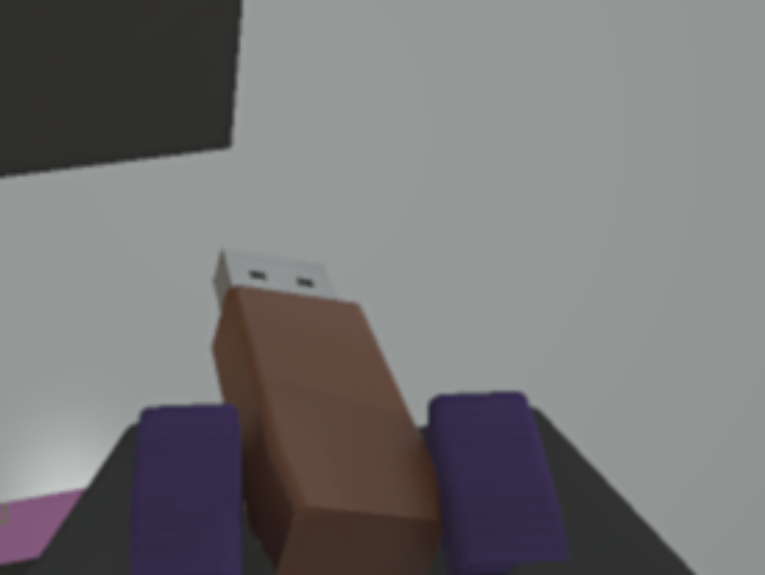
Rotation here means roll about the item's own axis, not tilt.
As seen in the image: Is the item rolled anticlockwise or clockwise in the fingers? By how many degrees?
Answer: clockwise, 17 degrees
